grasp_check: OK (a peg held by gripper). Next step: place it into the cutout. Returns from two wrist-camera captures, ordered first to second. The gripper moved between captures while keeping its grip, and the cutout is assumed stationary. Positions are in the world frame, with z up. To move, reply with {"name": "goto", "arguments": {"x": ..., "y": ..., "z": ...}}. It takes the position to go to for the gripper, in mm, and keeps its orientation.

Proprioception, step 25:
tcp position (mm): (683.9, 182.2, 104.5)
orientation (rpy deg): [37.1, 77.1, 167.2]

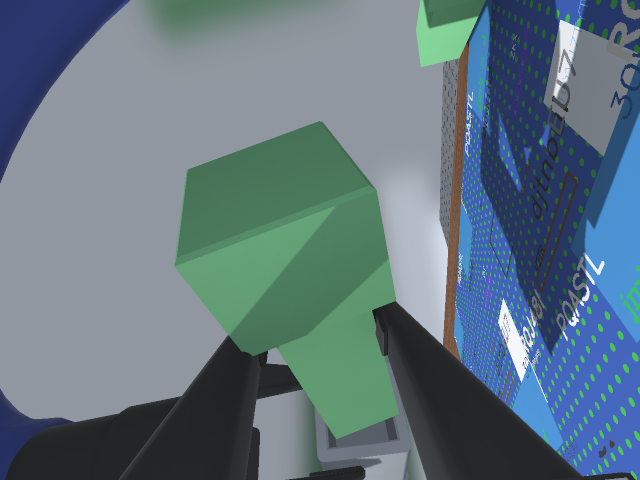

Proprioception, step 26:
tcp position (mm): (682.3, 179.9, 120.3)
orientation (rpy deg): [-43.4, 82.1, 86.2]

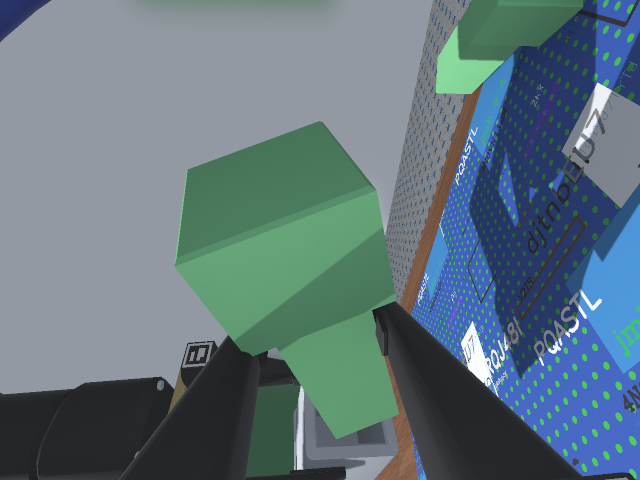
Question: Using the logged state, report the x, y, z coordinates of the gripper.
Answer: (682.3, 179.9, 120.3)

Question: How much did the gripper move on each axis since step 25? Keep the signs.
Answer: (-1.6, -2.3, 15.8)

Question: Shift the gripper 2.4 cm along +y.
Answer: {"name": "goto", "arguments": {"x": 682.3, "y": 203.9, "z": 120.3}}
